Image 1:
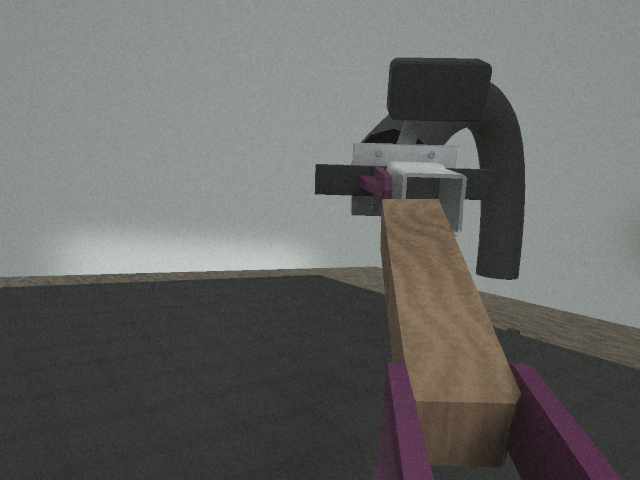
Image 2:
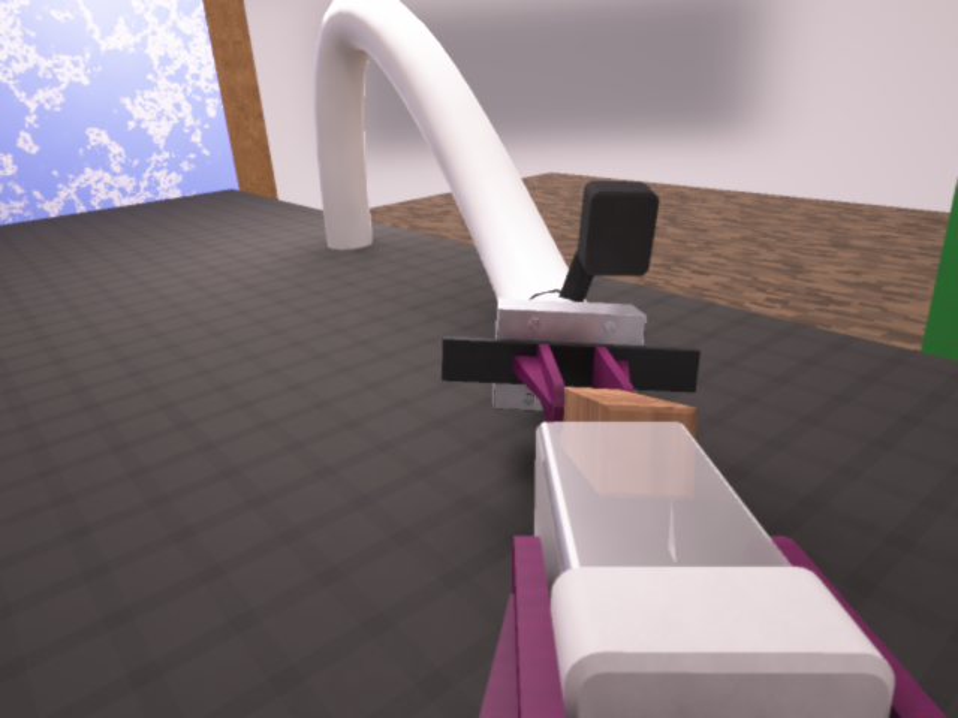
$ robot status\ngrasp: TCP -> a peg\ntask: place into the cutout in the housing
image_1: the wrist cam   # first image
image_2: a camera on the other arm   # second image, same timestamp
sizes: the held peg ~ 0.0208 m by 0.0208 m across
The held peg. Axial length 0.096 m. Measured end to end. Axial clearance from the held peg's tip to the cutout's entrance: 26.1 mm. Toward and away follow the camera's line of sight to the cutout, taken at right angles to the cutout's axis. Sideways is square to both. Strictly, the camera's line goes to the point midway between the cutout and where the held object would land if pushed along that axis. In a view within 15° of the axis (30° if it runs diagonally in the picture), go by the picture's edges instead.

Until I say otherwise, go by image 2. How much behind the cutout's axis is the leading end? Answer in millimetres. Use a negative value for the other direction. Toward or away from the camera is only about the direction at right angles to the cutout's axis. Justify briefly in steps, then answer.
Image 2: leading end at (649,452), cutout at (608,490)
Image 1: leading end at (408,222), cutout at (432,205)
Let g be the gap along the axis, d the offset away from image 2's camera, and s the offset to the right in image 2
s ≈ 10.8 mm
In image 2 it looks 4.8 mm out along the axis: 0.47 g - 0.88 d + 0.08 s = 4.8
In image 1 it looks 10.9 mm across the axis (down is positive): 0.99 d + 0.17 s = 10.9
Solving: g = 25.5 mm, d = 9.2 mm
So: 9.2

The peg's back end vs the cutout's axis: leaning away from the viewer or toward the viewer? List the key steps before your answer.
Leading end at (649,452)
50 mm back along its center line: (610,429)
If it were straight, that would be at (611,385)
The difference has a component of 37.8 px away from the viewer
At about 3.18 px/mm, that's 37.8 / 3.18 = 11.9 mm
Its back end leans asin(11.9 / 50) = 14° that way, so its leading end points toward the viewer
So: Away

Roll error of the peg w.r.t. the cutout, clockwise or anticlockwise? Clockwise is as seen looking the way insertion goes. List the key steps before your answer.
Across its leading end, its midline runs from (648,493) to (651,411)
Matched to the cutout, that would run from (649,494) to (649,411)
So it's rolled about 3° anticlockwise
So: Anticlockwise

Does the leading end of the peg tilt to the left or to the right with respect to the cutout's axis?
Right
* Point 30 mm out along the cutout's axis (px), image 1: (447,216)
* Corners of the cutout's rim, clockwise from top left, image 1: (407,176), (462,178), (457,232), (403,230)
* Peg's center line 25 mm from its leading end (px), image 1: (416,255)
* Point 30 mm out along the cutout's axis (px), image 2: (586,431)
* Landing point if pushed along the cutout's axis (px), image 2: (681,508)
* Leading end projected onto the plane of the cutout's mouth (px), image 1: (400,211)

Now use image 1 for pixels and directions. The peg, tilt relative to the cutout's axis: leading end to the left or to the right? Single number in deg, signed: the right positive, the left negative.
1

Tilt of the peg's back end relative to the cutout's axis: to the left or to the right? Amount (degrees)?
Left, 1°
